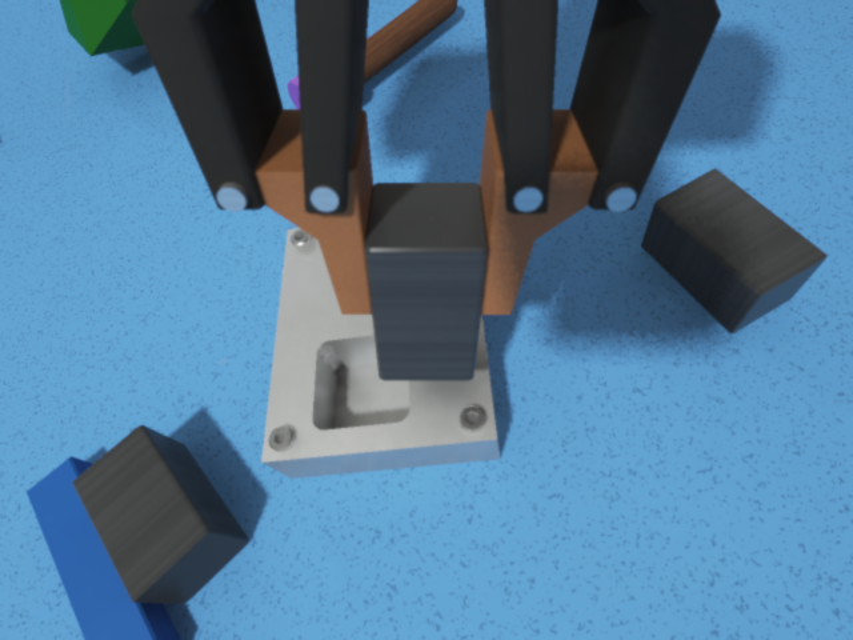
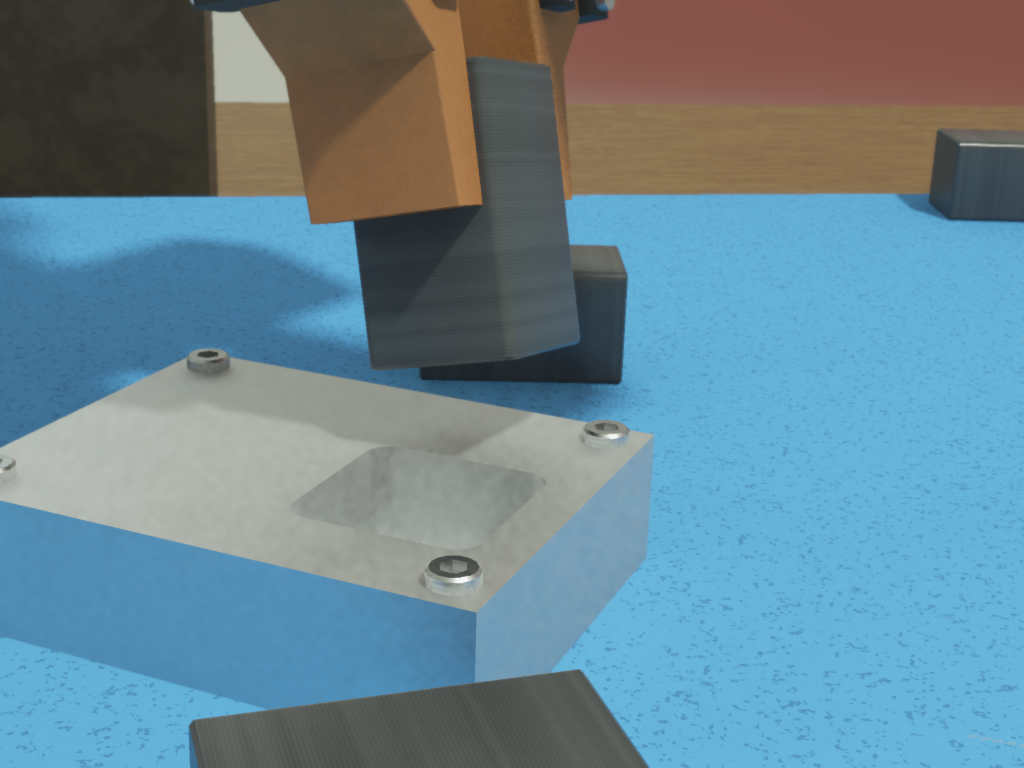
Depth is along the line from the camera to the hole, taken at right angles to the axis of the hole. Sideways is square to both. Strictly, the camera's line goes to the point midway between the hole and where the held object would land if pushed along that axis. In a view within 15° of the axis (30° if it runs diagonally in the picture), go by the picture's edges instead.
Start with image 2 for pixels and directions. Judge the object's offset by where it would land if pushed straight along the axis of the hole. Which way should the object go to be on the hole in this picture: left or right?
left
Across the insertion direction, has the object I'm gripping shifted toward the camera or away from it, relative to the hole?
It has shifted away from the camera.
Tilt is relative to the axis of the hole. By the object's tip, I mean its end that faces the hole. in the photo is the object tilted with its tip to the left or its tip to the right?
right
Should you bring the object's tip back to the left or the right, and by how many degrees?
The left, 8°
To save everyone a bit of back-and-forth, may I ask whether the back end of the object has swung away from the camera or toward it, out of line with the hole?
Away
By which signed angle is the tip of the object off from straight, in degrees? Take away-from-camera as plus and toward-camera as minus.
-15°
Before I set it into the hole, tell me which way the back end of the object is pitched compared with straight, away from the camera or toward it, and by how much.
Away from the camera by 15°
